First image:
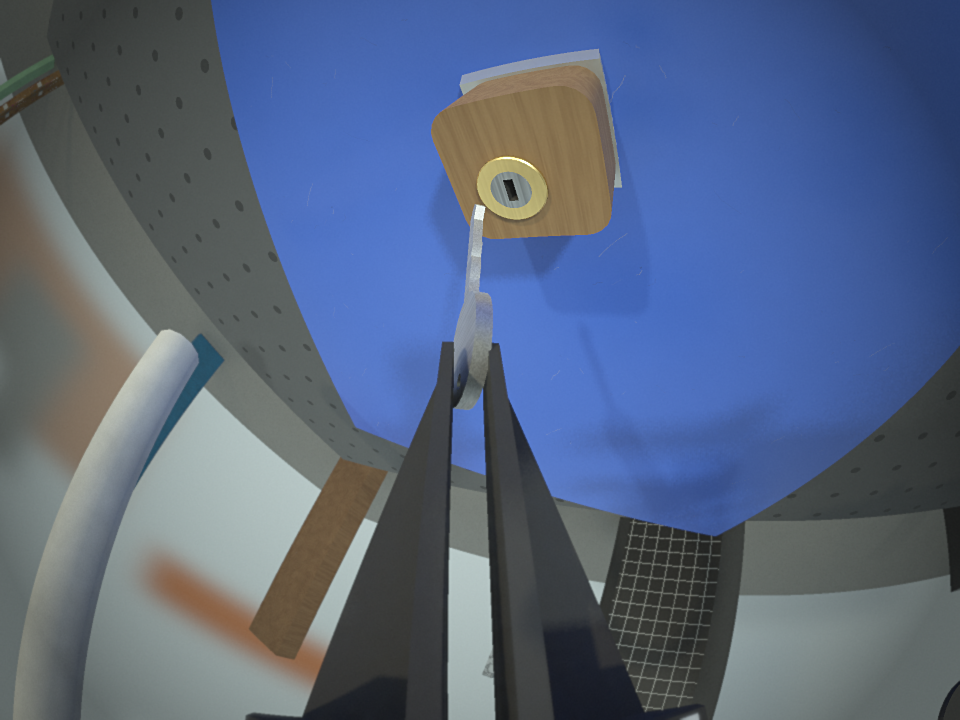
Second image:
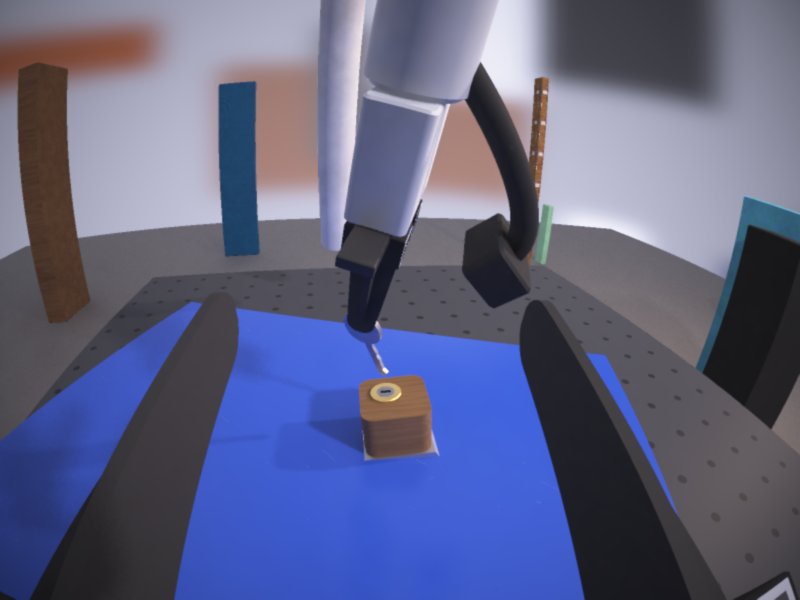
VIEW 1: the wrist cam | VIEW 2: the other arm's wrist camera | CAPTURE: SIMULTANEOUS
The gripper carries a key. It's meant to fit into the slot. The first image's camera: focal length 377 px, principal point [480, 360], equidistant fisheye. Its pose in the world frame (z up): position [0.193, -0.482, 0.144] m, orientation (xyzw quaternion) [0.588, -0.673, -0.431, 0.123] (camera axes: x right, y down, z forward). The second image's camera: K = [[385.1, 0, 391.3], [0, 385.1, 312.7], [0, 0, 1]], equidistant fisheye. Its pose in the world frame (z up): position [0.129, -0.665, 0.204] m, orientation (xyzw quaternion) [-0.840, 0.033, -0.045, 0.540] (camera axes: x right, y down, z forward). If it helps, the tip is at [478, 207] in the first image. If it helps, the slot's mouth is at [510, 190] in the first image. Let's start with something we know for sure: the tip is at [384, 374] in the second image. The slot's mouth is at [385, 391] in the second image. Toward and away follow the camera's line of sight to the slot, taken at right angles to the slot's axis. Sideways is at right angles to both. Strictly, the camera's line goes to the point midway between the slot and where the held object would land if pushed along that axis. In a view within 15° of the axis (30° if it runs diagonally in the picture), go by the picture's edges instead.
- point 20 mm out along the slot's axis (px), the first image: [491, 225]
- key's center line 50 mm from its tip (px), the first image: [467, 365]
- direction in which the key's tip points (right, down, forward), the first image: [0.05, -0.92, 0.39]
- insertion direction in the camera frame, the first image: [0.31, -0.79, 0.53]
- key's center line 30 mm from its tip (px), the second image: [371, 345]
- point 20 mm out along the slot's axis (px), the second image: [383, 368]
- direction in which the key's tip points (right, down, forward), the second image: [0.29, 0.75, 0.59]
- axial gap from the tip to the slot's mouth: 10.3 mm
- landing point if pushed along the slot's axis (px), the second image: [385, 385]
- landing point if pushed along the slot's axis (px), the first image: [488, 190]

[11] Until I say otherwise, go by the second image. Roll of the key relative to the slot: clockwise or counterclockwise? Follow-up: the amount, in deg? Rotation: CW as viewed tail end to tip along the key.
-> clockwise, 36 degrees

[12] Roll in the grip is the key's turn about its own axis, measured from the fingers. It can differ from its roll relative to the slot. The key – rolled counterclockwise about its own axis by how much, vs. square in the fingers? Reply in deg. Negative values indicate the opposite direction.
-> -12

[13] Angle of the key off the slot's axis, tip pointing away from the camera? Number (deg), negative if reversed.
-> 12

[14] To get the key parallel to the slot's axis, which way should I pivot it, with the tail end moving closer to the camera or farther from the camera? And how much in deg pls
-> farther, 12 degrees

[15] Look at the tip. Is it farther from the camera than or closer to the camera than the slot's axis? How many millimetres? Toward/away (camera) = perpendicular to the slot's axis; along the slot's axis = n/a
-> farther, 7.2 mm

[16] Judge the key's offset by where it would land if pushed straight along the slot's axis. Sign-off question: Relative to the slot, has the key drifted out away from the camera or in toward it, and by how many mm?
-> Out away from the camera, 7.2 mm

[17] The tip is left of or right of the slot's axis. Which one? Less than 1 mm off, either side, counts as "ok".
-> ok

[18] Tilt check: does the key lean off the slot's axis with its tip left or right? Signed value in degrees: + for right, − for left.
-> 15

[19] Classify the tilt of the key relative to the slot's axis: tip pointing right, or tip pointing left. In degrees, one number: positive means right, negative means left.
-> 15
